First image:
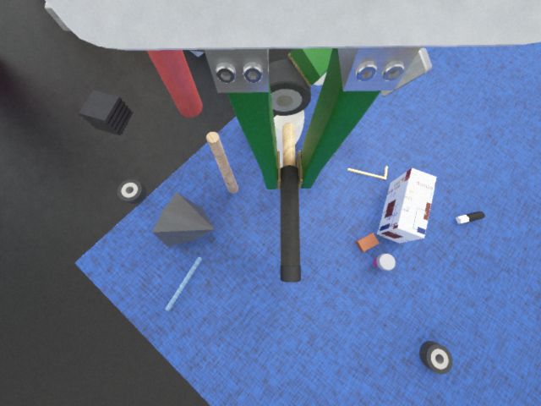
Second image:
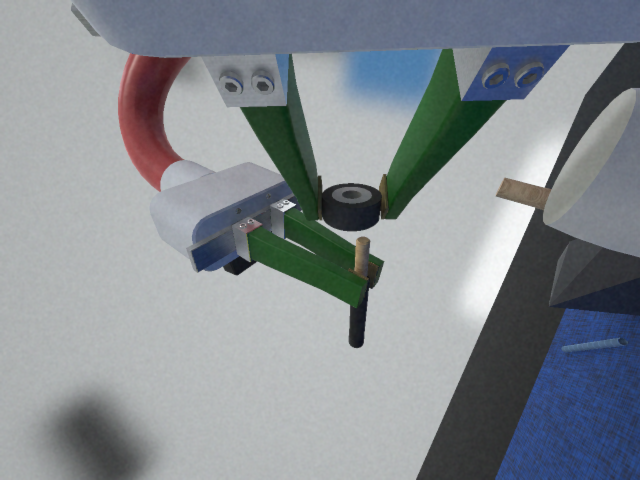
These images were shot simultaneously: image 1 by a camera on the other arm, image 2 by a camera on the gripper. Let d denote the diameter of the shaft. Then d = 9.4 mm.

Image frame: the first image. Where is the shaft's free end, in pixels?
(288, 125)
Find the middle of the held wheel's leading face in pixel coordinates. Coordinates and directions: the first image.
(284, 101)
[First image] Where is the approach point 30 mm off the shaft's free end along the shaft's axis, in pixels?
(288, 89)
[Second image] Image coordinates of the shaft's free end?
(363, 239)
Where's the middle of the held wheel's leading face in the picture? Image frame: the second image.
(350, 217)
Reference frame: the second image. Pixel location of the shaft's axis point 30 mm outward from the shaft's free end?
(366, 197)
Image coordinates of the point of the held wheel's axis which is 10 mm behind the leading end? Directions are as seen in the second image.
(351, 203)
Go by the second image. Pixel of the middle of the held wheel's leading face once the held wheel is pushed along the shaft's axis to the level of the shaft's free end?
(350, 232)
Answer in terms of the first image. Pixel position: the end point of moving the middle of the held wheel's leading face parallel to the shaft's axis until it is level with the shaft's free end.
(284, 116)
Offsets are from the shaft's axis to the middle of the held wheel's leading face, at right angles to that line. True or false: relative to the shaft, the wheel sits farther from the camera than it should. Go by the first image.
False
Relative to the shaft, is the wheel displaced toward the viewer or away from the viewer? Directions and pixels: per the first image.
Toward the viewer
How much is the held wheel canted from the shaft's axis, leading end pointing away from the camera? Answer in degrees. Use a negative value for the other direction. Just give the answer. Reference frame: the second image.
-1
